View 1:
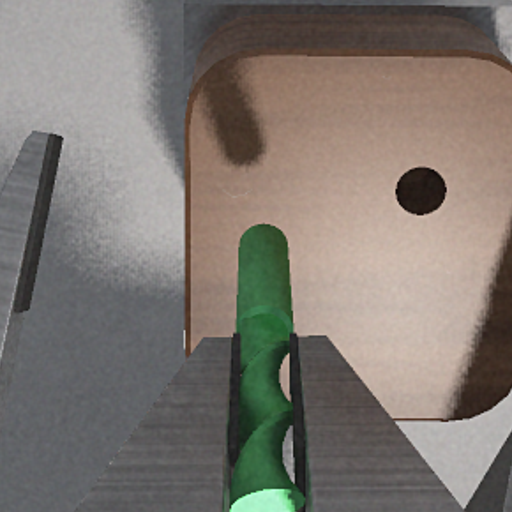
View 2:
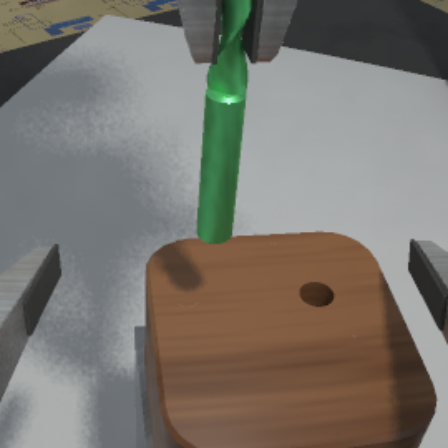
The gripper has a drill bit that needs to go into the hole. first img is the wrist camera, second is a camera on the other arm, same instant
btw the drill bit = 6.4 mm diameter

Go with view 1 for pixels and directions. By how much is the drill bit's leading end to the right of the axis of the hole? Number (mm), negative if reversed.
-22.5

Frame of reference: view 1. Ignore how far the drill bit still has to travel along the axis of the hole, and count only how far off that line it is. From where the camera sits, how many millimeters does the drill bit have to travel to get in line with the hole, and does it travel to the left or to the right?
22.5 mm, to the right

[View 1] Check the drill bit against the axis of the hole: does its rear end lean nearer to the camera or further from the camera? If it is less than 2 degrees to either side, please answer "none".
none
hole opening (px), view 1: (420, 191)
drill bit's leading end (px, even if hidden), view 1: (263, 245)
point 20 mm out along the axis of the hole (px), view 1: (439, 236)
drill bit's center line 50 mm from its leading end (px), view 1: (266, 420)
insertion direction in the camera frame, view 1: [0.03, -0.27, 0.96]
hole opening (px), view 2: (316, 294)
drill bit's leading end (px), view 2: (214, 234)
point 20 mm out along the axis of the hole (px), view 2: (333, 217)
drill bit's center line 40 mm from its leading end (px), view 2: (231, 27)
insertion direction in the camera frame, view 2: [-0.06, 0.84, 0.55]
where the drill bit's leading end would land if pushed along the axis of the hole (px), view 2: (207, 308)
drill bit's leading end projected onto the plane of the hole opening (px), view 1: (262, 202)

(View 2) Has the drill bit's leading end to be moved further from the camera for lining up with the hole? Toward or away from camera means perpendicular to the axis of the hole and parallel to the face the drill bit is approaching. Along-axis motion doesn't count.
yes
